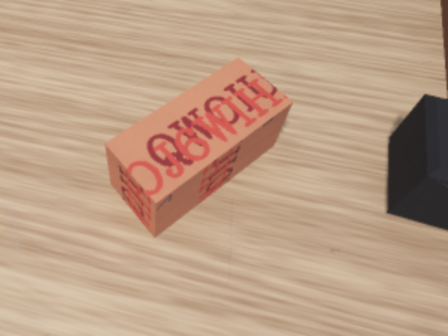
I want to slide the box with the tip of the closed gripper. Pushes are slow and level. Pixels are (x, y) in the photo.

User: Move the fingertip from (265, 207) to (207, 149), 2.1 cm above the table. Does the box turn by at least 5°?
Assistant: No
